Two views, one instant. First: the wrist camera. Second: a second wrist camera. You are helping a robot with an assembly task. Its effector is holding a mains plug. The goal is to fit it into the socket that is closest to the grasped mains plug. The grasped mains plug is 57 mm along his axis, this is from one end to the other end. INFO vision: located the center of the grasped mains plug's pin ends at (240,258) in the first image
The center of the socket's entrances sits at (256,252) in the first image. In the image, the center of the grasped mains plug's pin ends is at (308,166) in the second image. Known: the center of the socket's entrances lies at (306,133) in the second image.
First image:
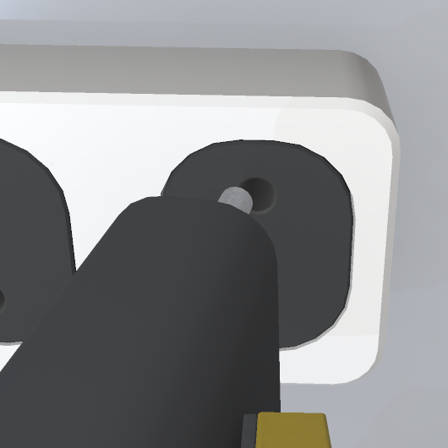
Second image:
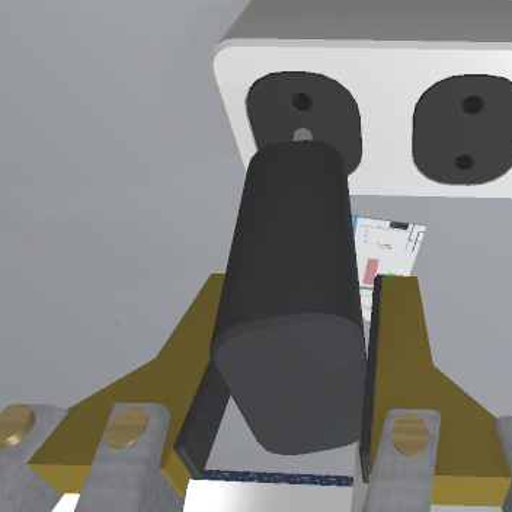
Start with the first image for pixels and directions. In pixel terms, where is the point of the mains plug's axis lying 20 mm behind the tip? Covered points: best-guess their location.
(198,352)
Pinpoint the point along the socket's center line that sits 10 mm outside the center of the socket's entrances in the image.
(252,287)
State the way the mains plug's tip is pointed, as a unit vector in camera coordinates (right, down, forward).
[0.21, -0.49, 0.85]
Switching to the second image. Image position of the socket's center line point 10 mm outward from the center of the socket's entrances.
(298,158)
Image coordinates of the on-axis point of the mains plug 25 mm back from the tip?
(307,239)
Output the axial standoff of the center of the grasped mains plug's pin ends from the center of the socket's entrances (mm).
8.7
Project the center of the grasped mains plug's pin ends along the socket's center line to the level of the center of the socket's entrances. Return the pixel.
(314,144)
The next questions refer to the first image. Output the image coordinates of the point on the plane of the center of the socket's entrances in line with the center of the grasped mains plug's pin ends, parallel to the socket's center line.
(244,229)
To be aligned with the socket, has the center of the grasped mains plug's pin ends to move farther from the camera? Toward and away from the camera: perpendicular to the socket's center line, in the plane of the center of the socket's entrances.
Yes
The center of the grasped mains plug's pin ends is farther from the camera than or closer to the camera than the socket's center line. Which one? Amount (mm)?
3.6 mm closer
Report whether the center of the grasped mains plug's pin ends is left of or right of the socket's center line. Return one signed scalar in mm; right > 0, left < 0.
-2.2
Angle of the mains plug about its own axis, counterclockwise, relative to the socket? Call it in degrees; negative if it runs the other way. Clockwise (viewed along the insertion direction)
1
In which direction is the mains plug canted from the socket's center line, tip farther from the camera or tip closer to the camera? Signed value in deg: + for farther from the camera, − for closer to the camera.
-6
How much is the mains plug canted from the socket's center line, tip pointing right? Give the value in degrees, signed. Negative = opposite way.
10
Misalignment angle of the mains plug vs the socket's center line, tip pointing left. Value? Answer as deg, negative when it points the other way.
-10
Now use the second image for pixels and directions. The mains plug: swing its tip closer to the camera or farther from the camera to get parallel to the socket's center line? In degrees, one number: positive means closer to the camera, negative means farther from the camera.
8
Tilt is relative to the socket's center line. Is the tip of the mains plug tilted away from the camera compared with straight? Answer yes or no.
yes
